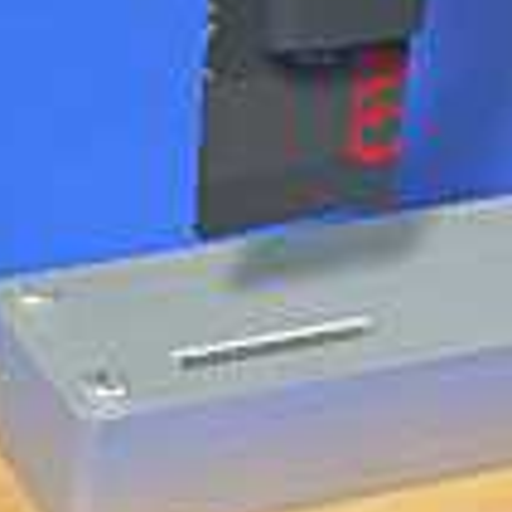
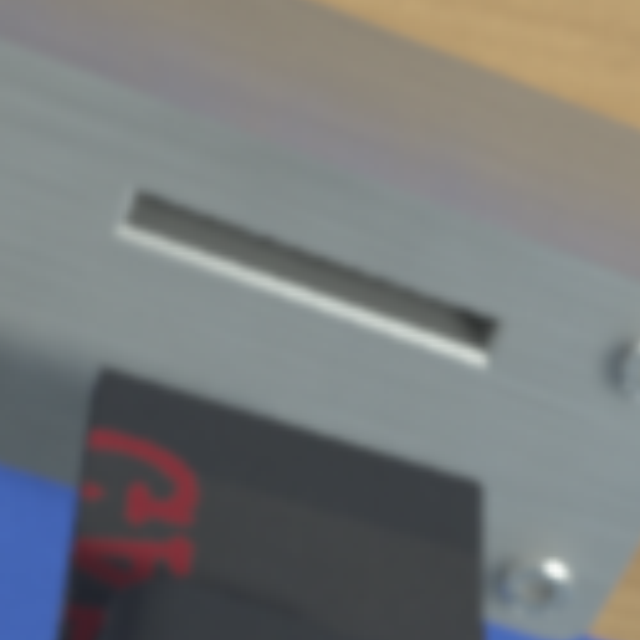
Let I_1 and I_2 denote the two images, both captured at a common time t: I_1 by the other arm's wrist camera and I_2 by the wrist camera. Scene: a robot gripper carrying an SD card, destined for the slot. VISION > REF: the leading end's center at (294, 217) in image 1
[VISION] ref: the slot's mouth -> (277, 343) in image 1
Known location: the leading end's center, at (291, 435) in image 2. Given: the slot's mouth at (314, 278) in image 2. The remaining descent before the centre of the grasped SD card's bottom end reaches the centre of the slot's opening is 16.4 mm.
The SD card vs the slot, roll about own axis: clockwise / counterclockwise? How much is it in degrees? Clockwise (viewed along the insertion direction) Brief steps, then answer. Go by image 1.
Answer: Across its leading end, its midline runs from (197, 238) to (388, 197)
Matched to the slot, that would run from (197, 238) to (388, 197)
So it's rolled about 0°
Final answer: 0°
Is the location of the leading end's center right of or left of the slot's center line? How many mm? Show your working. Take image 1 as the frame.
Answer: Leading end at (294, 217), slot at (277, 343)
Gap along the axis ≈ 16.4 mm
Pushed straight in, it lands at (277, 343)
Its miss has a component of 0.1 px left
Scale that way ≈ 8.56 px/mm
Offset = 0.1 / 8.56 = 0.0 mm
Final answer: 0.0 mm
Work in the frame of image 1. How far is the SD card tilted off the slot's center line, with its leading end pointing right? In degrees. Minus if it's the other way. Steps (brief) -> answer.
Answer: Leading end at (294, 217)
10 mm back along its center line: (301, 136)
If it were straight, that would be at (304, 135)
The difference has a component of 3.7 px left
At about 9.1 px/mm, that's 3.7 / 9.1 = 0.4 mm
Its tail end leans asin(0.4 / 10) = 2° that way, so its leading end points right
Final answer: 2
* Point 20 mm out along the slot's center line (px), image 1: (298, 188)
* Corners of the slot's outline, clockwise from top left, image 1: (176, 354), (364, 320), (376, 332), (187, 367)
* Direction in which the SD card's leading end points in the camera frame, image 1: [0.01, 0.76, 0.65]
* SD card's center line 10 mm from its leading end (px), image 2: (285, 545)
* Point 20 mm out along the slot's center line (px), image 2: (286, 473)
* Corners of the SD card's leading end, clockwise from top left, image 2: (101, 363), (482, 479), (470, 503), (92, 389)
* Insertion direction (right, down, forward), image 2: [-0.02, -0.72, 0.70]
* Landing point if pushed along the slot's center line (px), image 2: (314, 279)
